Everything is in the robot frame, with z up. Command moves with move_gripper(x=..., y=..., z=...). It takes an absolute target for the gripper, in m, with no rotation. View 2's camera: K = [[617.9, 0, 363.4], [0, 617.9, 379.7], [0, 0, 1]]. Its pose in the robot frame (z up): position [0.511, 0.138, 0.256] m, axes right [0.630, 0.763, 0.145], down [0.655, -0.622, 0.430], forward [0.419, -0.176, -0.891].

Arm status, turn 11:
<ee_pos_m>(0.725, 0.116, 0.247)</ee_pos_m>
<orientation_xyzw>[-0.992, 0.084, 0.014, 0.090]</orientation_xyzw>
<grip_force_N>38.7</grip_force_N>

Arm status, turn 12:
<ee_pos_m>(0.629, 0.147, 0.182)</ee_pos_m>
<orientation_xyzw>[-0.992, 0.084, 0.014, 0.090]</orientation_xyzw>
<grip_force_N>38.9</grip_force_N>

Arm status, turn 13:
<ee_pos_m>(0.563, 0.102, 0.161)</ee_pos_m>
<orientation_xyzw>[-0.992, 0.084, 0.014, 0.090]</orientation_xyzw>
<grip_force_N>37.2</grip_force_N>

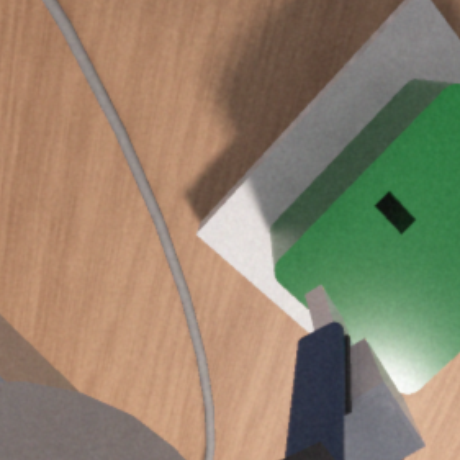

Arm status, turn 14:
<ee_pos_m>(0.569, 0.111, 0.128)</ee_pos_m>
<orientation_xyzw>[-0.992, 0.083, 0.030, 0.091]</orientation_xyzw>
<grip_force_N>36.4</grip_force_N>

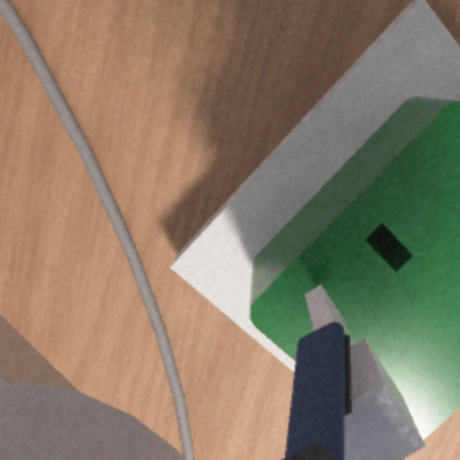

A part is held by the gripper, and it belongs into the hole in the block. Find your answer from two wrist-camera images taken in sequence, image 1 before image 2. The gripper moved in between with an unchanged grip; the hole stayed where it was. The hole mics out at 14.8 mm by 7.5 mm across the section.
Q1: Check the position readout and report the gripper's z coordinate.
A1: 0.128 m
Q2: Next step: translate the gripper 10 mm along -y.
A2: move_gripper(x=0.569, y=0.101, z=0.128)
